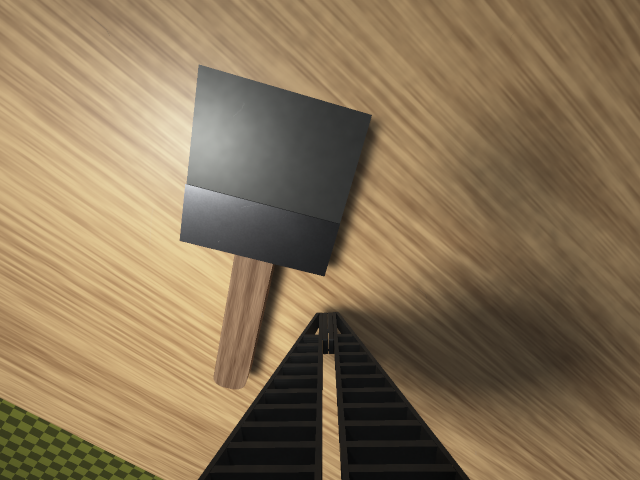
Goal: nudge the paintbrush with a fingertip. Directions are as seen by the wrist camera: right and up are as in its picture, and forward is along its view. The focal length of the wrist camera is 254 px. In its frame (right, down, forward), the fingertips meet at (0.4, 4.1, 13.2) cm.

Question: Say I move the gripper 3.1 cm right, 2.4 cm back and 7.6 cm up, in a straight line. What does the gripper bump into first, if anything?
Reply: Nothing

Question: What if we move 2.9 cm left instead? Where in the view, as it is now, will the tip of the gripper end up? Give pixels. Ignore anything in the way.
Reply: (271, 319)

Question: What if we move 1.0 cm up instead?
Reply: (327, 299)

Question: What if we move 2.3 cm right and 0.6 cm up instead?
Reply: (372, 306)

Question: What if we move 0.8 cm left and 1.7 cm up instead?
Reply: (311, 286)

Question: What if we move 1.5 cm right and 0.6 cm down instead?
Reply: (356, 331)

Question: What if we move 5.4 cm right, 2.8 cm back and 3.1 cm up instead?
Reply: (461, 265)

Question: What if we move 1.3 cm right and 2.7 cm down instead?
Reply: (353, 371)
